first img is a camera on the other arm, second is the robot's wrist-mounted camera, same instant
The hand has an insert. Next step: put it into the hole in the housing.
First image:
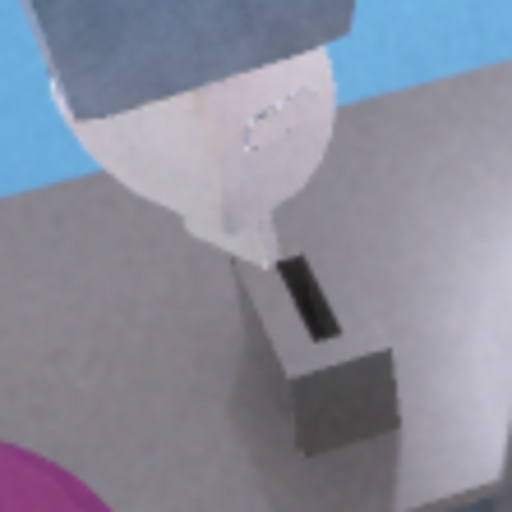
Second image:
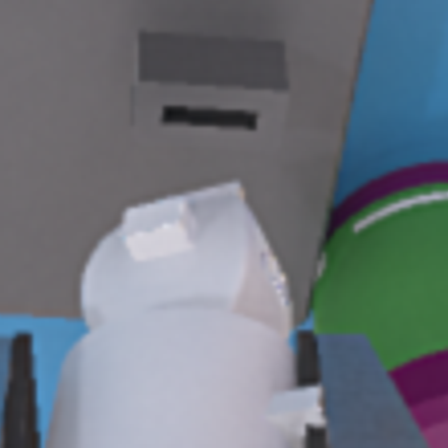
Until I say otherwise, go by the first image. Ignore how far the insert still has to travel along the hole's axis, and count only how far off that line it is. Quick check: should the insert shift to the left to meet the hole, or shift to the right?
It should shift to the right.

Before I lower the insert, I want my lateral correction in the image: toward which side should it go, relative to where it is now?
The right.

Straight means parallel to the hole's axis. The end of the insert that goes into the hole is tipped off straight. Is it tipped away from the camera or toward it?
toward

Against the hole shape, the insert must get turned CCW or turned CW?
CW

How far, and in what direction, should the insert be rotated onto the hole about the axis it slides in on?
28 degrees clockwise

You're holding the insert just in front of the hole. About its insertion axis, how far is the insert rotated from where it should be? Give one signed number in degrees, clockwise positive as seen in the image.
-28°

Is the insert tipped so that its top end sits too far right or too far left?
left

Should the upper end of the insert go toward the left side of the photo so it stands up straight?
No
